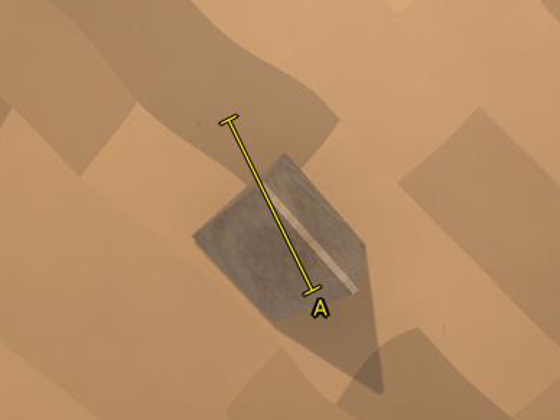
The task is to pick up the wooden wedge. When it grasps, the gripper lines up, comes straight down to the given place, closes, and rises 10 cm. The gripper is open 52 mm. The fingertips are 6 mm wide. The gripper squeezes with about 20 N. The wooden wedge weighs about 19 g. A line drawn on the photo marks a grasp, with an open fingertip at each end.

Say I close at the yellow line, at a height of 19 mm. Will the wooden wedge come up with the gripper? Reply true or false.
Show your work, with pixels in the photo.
Open fingertips: (228, 119) and (312, 290)
Way in: a finger hits the wooden wedge at (317, 299).
Answer: false
